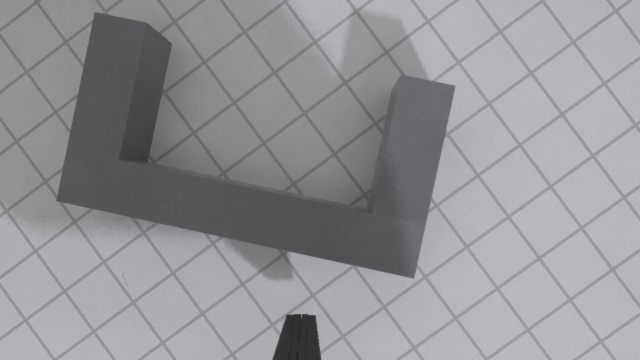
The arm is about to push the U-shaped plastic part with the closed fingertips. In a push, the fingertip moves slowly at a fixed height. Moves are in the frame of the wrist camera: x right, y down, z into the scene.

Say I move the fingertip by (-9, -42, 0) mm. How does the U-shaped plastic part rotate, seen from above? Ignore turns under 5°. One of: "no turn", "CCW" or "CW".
CCW

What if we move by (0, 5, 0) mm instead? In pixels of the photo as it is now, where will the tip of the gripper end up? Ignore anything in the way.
(301, 338)
